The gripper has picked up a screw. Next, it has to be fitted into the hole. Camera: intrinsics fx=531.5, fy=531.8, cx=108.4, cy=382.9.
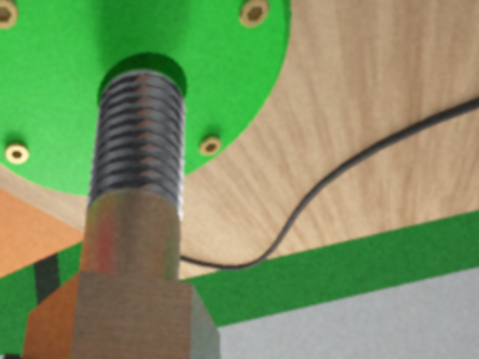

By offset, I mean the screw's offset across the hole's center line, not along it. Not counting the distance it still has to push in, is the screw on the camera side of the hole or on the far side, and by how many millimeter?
On the camera side, 2.6 mm.
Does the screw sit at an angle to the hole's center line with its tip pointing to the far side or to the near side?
Far side
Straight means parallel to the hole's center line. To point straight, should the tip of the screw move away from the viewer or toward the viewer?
toward
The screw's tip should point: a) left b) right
a
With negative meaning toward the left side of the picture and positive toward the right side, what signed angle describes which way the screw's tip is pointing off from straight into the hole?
+11.2°
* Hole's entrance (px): x=142, y=95
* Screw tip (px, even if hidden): x=142, y=106
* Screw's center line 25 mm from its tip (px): x=135, y=192
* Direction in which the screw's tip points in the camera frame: [0.08, -0.92, 0.39]
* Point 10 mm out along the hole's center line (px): x=148, y=127
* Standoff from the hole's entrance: 6.2 mm
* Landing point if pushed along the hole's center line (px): x=137, y=86
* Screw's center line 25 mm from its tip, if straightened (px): x=159, y=193
